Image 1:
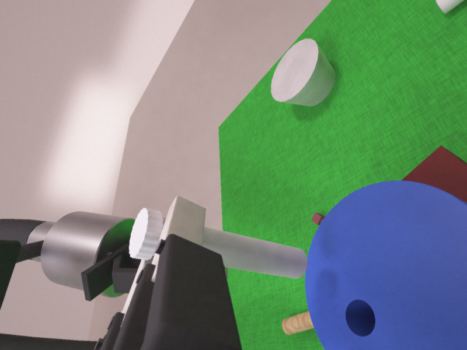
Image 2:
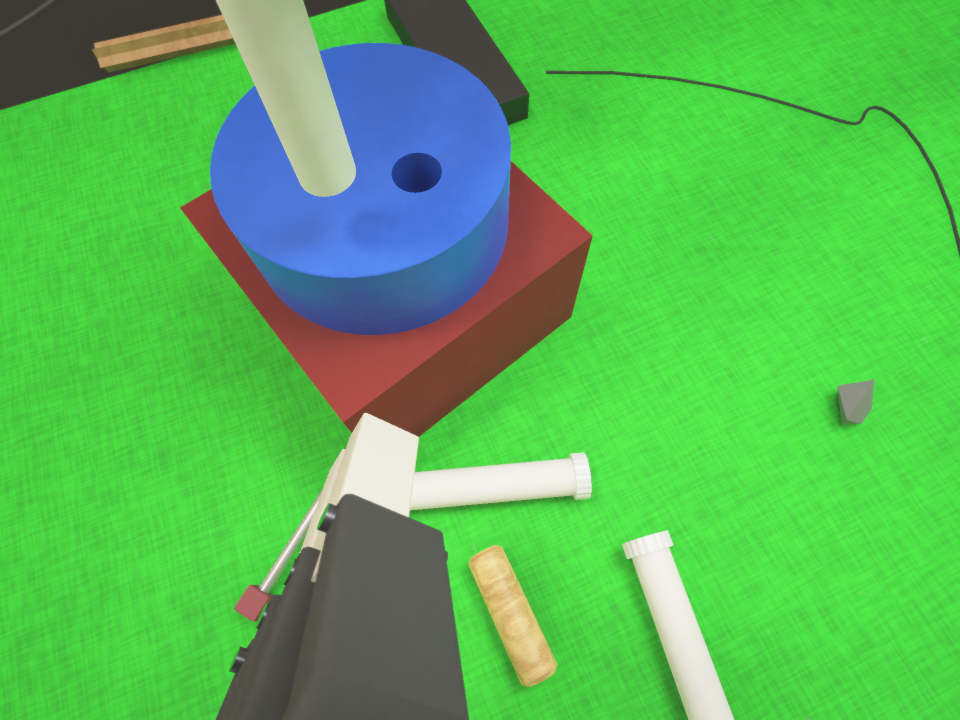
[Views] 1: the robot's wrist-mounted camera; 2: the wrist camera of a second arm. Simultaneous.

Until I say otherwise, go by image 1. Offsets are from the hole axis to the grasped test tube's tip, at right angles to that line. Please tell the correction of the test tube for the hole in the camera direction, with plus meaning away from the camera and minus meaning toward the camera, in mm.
-23 mm

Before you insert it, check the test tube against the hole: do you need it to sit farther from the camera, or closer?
Closer

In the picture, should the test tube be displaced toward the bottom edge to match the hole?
Yes
